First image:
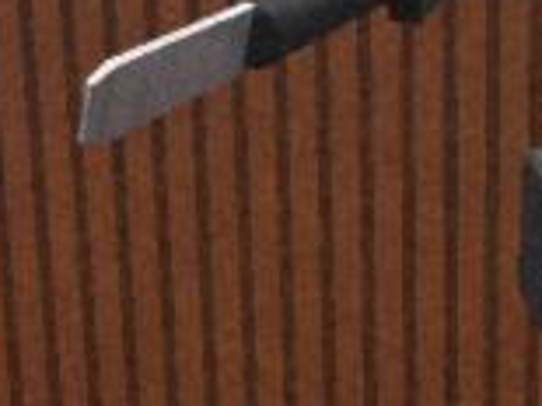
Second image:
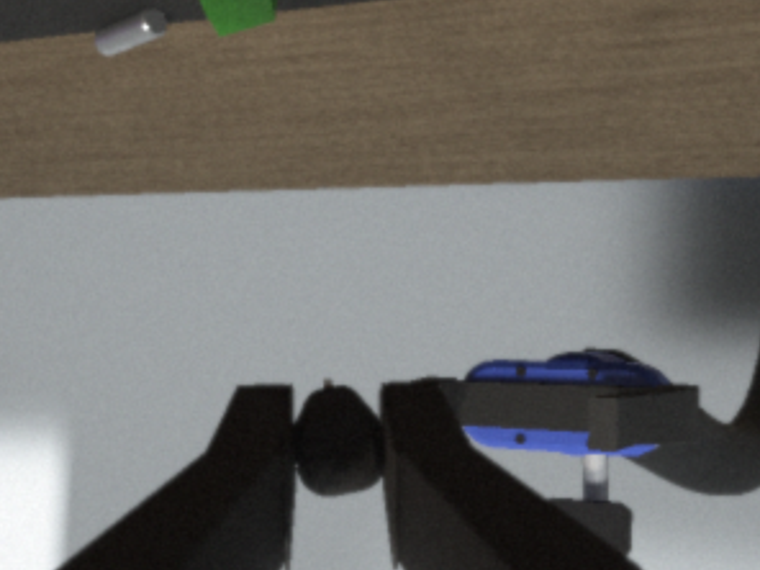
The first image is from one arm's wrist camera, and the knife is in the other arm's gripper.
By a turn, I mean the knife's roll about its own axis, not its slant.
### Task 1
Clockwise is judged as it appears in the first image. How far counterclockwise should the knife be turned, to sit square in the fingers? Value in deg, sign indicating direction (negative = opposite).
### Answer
10
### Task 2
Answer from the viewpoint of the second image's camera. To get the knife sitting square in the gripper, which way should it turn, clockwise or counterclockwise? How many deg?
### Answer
clockwise, 10 deg
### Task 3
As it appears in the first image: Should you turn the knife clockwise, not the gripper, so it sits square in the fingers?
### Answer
no
